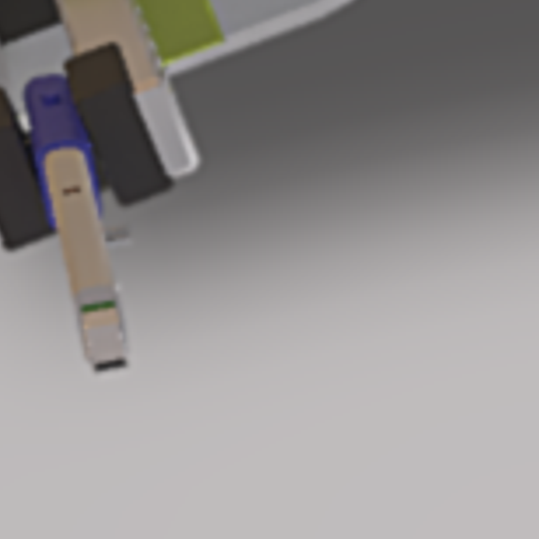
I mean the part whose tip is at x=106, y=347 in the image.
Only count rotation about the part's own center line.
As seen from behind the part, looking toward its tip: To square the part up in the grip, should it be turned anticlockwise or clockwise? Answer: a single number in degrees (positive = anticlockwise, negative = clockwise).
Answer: -12
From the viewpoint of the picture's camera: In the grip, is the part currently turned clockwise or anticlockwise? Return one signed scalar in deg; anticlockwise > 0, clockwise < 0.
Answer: -12
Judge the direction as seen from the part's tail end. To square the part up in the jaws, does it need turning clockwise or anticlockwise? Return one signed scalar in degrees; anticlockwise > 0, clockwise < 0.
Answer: -12
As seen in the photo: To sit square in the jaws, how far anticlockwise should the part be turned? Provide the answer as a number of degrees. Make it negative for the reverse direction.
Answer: 12
